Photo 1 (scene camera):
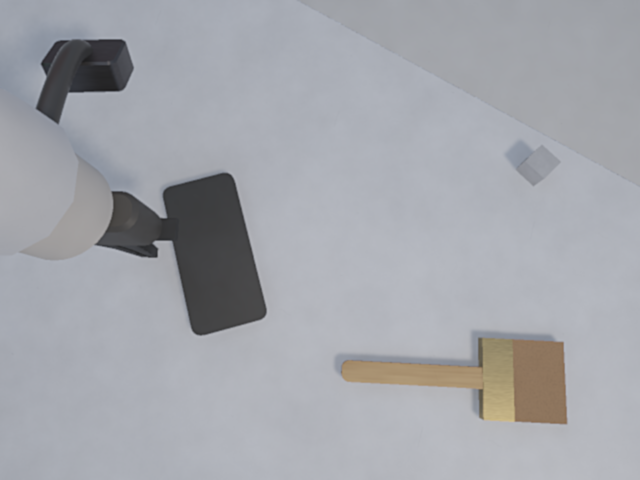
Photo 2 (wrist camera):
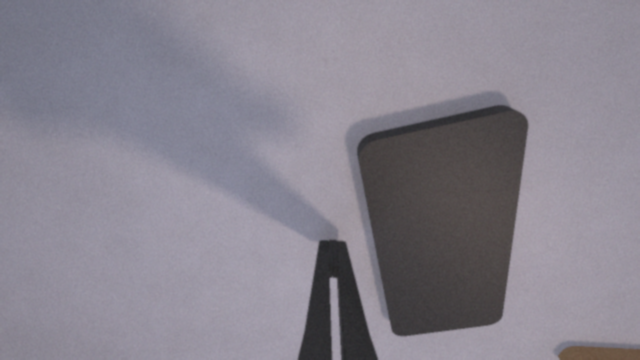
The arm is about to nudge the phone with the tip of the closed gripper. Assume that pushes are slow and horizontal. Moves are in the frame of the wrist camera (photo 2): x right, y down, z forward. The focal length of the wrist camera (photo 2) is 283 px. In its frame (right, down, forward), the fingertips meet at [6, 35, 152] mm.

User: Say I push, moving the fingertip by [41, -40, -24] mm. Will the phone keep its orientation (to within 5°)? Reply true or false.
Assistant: false

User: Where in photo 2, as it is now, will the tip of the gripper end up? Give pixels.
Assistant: [423, 170]

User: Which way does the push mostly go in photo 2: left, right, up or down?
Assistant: right

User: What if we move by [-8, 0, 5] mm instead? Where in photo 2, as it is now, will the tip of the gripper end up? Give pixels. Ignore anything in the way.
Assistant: [316, 243]
